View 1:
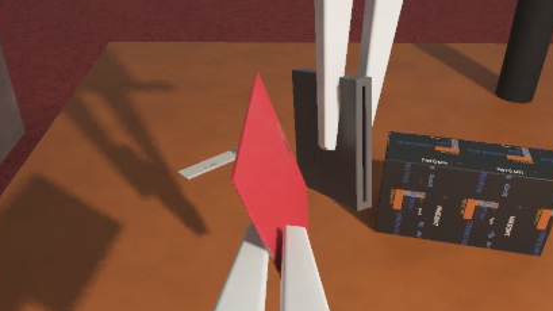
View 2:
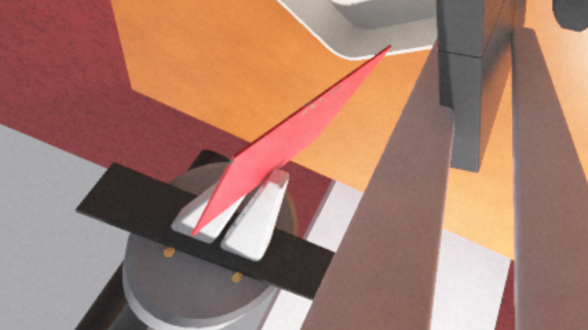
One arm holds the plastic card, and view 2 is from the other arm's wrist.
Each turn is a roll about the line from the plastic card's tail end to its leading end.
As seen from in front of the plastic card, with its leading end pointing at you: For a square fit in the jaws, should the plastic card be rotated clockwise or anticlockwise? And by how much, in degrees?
25° anticlockwise
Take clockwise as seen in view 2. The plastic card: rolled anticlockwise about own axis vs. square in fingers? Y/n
No
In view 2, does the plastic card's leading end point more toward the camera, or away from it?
Toward
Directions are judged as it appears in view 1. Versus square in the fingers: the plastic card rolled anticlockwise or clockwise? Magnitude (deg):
25° anticlockwise
